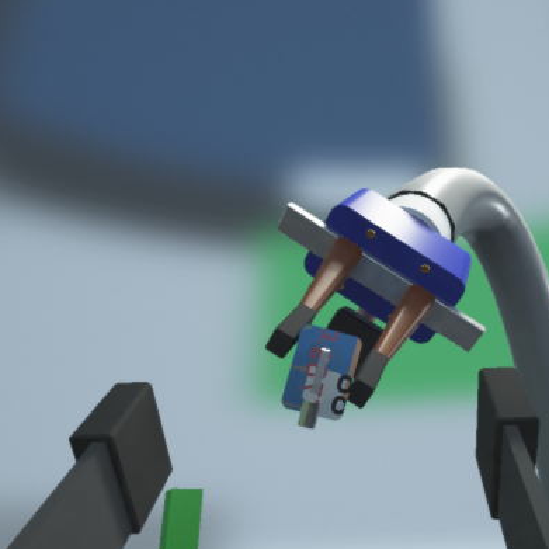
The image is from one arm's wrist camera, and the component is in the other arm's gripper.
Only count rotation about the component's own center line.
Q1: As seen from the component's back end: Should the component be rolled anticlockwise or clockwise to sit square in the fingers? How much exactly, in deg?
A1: 17.3° anticlockwise
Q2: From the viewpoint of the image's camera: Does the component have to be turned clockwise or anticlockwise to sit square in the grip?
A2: clockwise
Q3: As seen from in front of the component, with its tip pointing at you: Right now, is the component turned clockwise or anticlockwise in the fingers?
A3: anticlockwise
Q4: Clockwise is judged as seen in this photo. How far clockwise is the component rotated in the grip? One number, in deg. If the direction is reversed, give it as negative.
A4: -17.3
